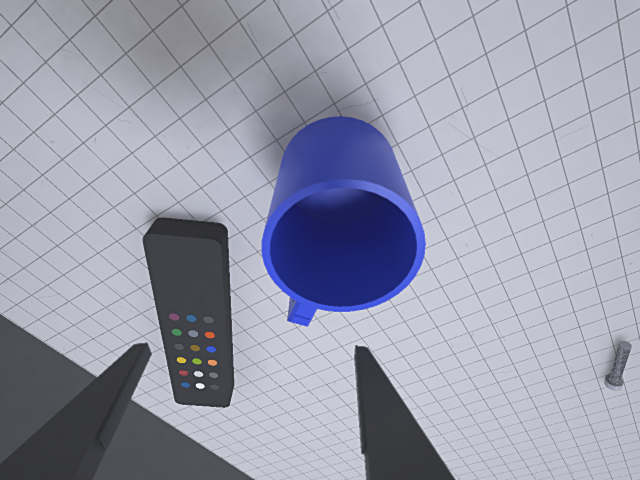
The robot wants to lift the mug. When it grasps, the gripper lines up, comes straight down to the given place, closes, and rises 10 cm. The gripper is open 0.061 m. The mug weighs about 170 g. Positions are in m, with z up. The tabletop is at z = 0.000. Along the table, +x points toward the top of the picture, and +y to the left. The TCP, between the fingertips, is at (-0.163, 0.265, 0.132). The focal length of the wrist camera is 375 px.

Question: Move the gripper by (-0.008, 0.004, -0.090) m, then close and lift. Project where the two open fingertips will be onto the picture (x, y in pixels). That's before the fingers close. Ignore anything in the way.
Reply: (214, 216) and (334, 217)

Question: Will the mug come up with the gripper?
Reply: Yes

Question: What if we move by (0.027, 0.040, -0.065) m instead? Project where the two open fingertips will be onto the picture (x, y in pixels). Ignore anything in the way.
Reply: (96, 171) and (247, 172)

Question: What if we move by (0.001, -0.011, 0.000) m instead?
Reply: (187, 347) and (393, 350)
